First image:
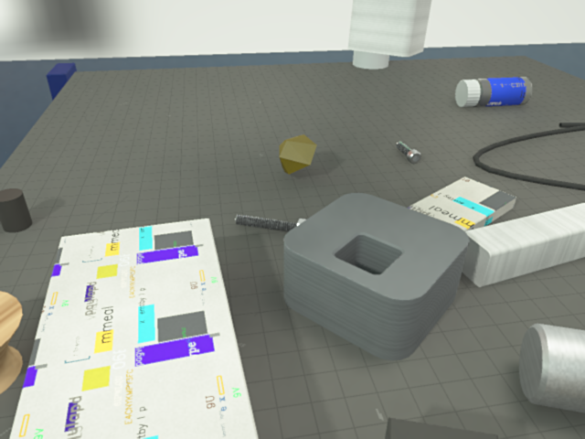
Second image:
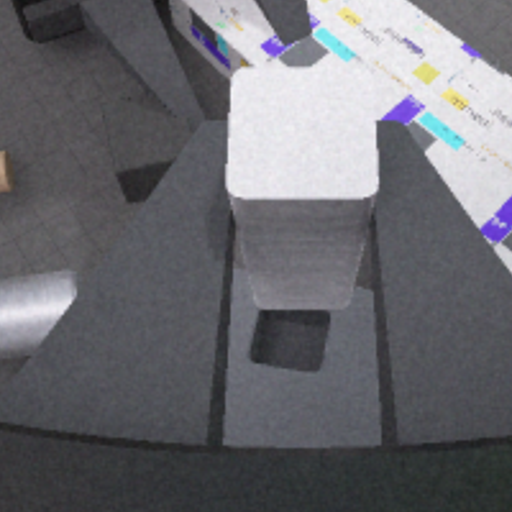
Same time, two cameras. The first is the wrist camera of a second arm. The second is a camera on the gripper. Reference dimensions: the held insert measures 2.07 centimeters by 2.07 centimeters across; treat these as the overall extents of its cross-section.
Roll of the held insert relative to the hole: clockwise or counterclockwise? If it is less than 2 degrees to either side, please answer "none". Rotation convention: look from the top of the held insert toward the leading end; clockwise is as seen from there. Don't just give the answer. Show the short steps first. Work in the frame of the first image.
Across its leading end, its midline runs from [357, 46] to [416, 53]
Matched to the hole, that would run from [359, 46] to [414, 54]
So it's rolled about 10° counterclockwise
Answer: counterclockwise
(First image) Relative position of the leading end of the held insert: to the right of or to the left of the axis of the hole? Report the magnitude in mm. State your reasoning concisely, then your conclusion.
Leading end at [386, 50], hole at [368, 252]
Gap along the axis ≈ 79.2 mm
Pushed straight in, it lands at [364, 244]
Its miss has a component of 4.5 px left
Scale that way ≈ 2.42 px/mm
Offset = 4.5 / 2.42 = 1.9 mm
Answer: left, 1.9 mm
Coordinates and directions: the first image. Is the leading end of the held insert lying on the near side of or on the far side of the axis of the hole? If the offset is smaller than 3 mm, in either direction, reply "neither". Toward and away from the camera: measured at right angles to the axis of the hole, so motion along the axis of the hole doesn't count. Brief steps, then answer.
The first image: leading end at [386, 50], hole at [368, 252]
The second image: leading end at [302, 266], hole at [290, 335]
Let g be the gap along the axis, d the offset away from the first image's camera, and s the offset to the right in the first image
s ≈ -1.9 mm
In the first image it looks 67.8 mm out along the axis: 0.82 g + 0.58 d = 67.8
In the second image it looks 16.1 mm out along the axis: 0.26 g - 0.93 d - 0.25 s = 16.1
Solving: g = 79.0 mm, d = 5.3 mm
Answer: far side
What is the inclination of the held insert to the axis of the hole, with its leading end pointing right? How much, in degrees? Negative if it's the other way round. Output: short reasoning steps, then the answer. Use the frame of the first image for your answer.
Leading end at [386, 50]
10 mm back along its center line: [390, 17]
If it were straight, that would be at [389, 18]
The difference has a component of 1.0 px right
At about 3.13 px/mm, that's 1.0 / 3.13 = 0.3 mm
Its top leans asin(0.3 / 10) = 2° that way, so its leading end points left
Answer: -2
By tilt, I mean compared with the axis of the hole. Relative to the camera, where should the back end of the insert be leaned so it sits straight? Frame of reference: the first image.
Toward the camera
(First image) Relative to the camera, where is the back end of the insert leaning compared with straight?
Away from the camera
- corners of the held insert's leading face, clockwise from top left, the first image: [345, 49], [367, 43], [424, 50], [407, 57]
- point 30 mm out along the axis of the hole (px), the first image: [376, 187]
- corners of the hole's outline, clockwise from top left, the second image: [262, 298], [332, 309], [319, 373], [247, 361]
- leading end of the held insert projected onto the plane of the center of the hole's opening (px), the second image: [301, 349]
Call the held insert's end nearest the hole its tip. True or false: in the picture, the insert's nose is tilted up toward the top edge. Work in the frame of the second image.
True
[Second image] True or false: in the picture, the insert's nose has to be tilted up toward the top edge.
False
